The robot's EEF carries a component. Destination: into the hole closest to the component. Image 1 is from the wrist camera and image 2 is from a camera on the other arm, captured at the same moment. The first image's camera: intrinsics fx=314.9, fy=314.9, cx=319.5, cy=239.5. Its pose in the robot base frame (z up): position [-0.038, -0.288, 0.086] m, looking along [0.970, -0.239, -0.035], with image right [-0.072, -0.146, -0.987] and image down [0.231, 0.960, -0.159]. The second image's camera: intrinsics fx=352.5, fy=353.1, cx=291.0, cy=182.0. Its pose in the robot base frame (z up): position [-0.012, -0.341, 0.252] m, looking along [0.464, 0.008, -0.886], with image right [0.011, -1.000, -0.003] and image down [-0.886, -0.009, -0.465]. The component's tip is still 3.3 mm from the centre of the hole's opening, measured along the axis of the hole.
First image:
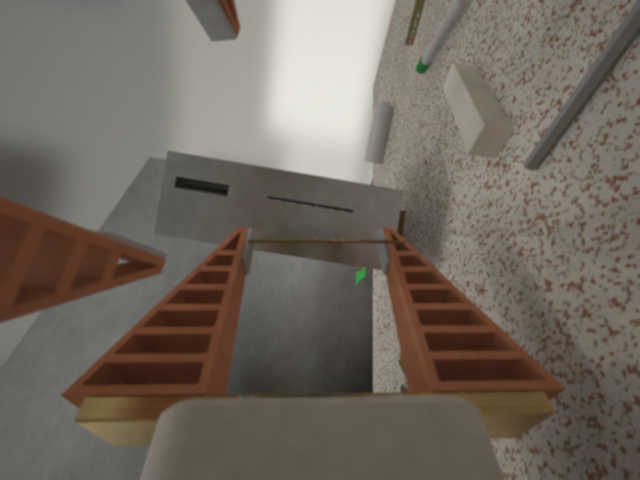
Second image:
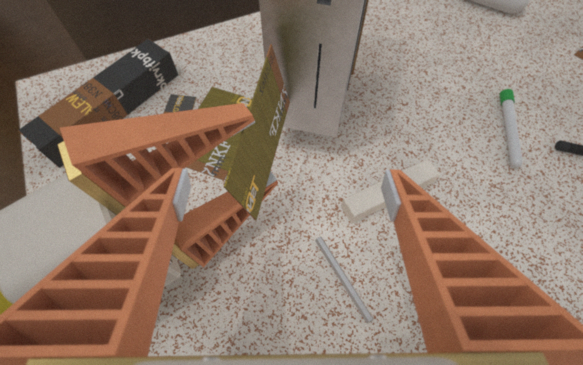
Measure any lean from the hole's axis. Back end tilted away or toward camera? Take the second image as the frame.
away
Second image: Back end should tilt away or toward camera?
toward
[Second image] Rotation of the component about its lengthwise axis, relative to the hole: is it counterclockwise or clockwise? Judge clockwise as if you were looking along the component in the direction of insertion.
counterclockwise
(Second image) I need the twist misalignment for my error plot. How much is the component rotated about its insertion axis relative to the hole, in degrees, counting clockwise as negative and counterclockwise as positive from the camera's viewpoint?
8.9°
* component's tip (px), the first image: (303, 239)
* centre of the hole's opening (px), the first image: (310, 204)
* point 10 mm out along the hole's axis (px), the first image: (311, 202)
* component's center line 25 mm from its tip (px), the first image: (308, 239)
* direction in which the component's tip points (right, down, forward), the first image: [-0.15, -0.01, 0.99]
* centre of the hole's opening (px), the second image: (317, 79)
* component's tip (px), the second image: (281, 76)
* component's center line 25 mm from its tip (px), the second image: (271, 110)
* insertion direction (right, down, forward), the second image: [0.24, -0.86, 0.45]
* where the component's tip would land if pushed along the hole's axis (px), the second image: (282, 72)
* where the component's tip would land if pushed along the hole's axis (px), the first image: (303, 239)
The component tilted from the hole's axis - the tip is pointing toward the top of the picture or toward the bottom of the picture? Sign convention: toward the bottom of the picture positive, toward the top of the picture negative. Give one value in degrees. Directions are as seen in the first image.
-1.0
